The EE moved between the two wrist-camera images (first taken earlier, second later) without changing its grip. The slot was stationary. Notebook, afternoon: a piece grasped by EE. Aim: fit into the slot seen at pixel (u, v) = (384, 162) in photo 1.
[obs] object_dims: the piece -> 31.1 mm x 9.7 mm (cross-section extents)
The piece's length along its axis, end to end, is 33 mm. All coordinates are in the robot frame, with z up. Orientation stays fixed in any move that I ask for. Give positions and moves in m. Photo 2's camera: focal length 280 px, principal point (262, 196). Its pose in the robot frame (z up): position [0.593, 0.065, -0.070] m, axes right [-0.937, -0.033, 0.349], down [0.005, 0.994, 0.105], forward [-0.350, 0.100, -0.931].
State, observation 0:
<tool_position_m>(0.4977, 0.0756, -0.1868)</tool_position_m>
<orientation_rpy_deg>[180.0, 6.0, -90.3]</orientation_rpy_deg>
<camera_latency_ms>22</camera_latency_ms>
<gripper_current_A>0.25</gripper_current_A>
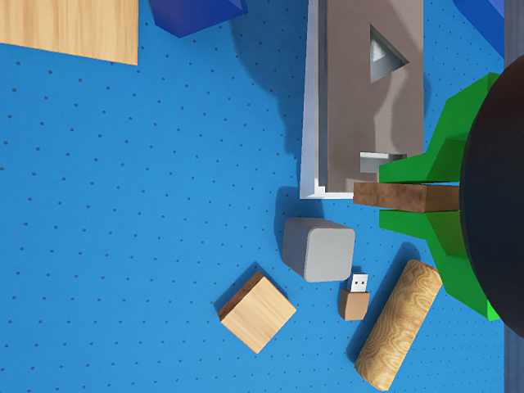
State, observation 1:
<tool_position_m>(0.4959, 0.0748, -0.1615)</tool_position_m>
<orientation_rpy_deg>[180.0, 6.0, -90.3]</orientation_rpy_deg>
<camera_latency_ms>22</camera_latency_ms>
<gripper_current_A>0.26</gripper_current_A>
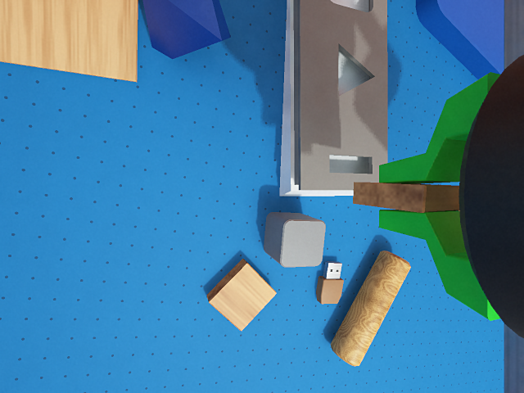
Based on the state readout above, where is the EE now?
(0.4959, 0.0748, -0.1615)

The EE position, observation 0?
(0.4977, 0.0756, -0.1868)

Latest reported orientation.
[180.0, 6.0, -90.3]
